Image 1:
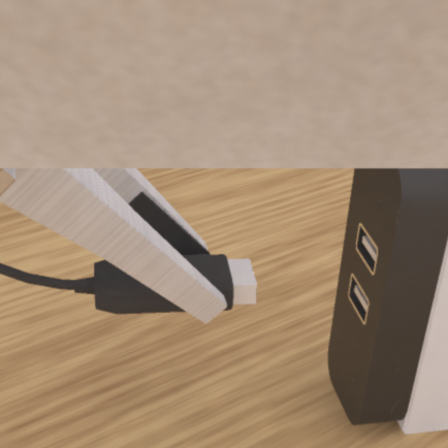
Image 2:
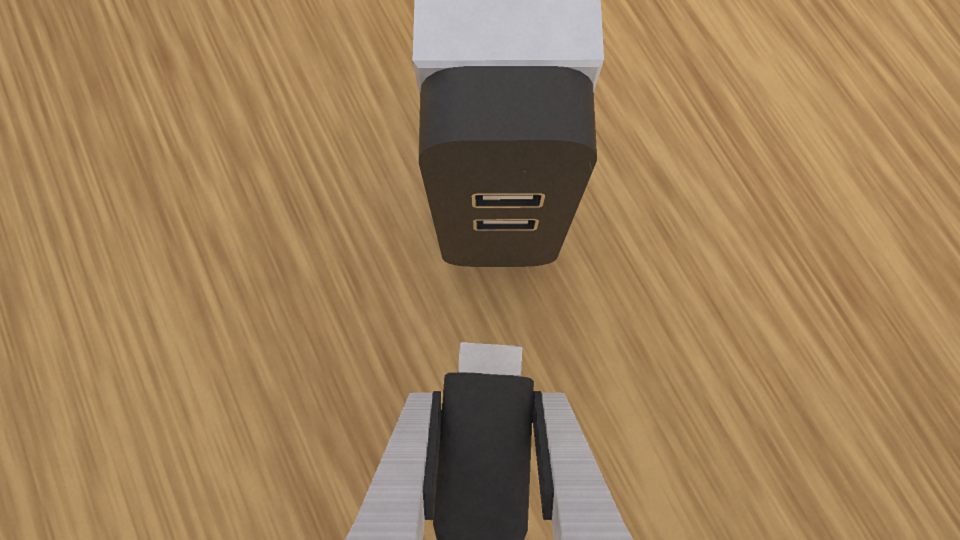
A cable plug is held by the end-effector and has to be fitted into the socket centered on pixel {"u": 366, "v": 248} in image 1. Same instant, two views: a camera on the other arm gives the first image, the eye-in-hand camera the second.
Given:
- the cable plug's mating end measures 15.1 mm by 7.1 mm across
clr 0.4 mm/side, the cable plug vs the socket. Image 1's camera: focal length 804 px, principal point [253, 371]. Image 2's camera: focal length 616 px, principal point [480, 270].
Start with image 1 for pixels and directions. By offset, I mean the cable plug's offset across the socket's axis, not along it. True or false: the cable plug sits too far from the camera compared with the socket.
True
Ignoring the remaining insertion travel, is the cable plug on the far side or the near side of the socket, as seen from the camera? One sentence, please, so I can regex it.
It is on the far side.
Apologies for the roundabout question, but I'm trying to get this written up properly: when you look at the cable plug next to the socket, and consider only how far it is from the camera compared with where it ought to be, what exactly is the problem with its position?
It's too far from the camera
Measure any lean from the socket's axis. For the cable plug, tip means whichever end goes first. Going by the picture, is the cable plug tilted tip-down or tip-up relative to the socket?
tip-down
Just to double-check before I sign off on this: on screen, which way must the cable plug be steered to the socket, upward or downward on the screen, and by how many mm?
Upward, 8 mm
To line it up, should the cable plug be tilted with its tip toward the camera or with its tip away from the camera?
Tilt it 3.1° with its tip away from the camera.
